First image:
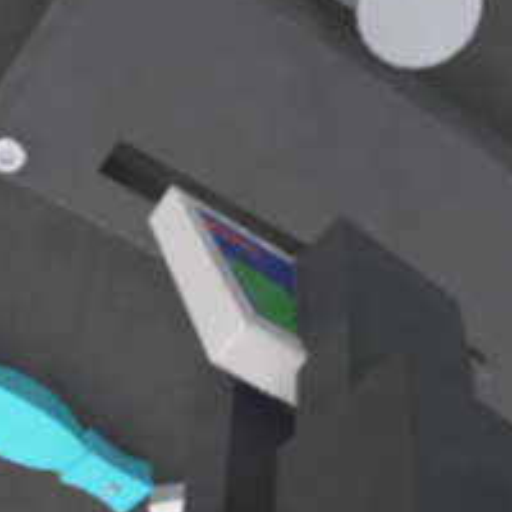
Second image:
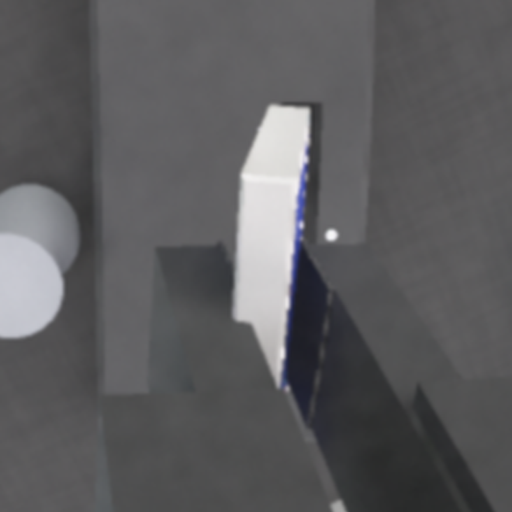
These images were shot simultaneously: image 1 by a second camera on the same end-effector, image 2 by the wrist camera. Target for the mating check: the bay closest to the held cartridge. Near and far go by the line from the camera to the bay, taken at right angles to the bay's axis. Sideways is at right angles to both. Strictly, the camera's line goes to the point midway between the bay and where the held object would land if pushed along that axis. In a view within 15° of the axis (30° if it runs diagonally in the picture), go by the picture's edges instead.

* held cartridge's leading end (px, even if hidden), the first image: (284, 274)
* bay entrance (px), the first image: (226, 220)
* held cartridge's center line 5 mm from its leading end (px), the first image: (292, 286)
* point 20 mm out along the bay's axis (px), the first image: (240, 279)
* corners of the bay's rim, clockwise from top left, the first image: (119, 138), (344, 266), (320, 294), (96, 171)
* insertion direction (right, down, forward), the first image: [-0.15, -0.56, 0.81]
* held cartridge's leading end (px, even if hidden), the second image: (280, 254)
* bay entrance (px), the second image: (297, 234)
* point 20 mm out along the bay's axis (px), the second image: (313, 268)
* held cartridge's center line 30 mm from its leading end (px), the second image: (266, 320)
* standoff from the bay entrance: 2.38 cm
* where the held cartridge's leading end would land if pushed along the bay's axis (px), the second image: (266, 215)
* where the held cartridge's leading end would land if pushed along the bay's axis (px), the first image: (262, 204)
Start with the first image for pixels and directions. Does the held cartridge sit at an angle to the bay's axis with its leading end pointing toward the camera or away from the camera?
away
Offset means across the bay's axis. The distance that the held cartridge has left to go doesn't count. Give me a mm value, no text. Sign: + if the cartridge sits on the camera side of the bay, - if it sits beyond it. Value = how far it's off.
1.3
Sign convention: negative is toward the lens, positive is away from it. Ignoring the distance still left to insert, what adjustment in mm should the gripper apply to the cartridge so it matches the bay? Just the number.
1.3
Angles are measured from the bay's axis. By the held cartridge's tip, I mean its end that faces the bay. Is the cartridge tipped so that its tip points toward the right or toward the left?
Its tip points toward the left.
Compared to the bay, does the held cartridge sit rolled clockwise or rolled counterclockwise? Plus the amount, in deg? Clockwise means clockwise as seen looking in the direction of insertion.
clockwise, 2°
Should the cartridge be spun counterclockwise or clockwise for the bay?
Counterclockwise
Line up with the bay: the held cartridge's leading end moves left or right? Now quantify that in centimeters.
left, 0.76 cm
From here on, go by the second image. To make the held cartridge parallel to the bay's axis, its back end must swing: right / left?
right
